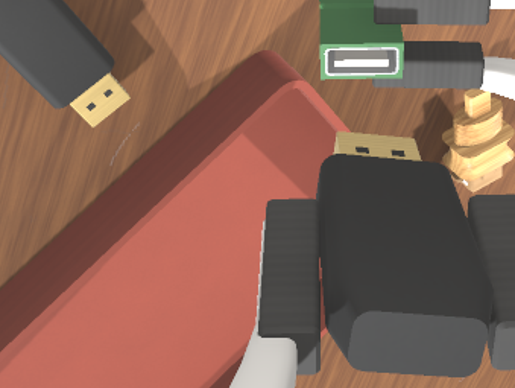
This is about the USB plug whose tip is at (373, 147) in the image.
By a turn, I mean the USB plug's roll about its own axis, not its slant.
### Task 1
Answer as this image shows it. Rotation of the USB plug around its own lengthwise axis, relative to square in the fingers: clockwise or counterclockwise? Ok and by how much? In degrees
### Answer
Clockwise, 8.5 degrees
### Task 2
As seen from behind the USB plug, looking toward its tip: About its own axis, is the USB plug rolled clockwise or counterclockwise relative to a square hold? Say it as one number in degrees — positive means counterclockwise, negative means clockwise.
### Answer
-8.5
